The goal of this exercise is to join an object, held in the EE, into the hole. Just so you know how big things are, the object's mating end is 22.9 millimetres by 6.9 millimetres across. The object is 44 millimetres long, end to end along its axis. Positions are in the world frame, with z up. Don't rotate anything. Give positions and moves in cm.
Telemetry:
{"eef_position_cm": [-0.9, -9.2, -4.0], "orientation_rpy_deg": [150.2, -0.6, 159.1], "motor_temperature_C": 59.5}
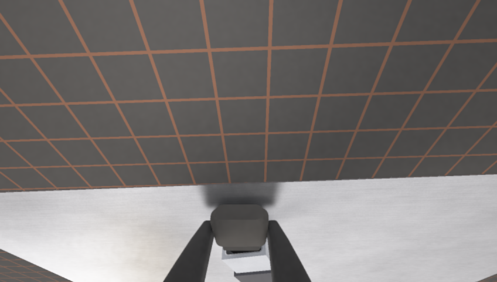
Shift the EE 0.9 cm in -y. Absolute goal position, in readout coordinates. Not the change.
[-0.9, -10.1, -4.0]

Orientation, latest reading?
[150.2, -0.6, 159.1]
